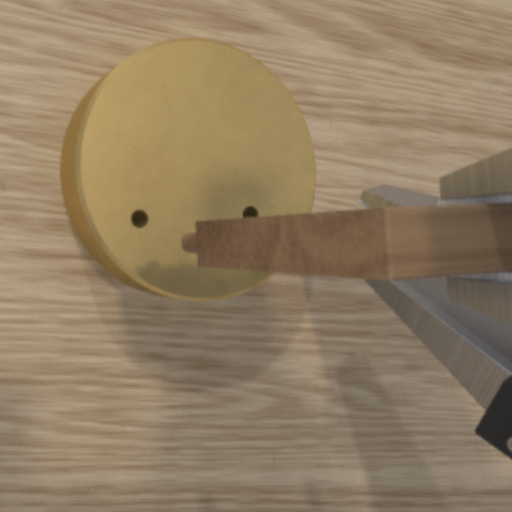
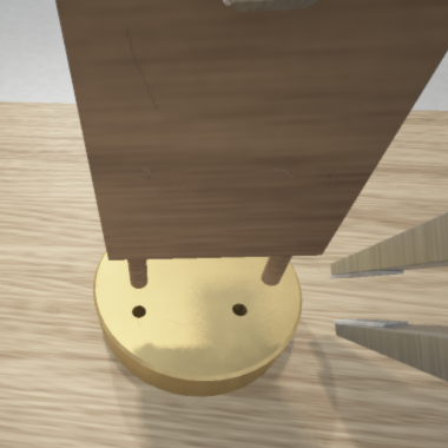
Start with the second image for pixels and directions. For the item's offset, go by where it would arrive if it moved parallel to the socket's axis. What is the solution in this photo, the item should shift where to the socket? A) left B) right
A

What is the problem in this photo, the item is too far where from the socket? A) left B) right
B

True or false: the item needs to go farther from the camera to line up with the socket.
True
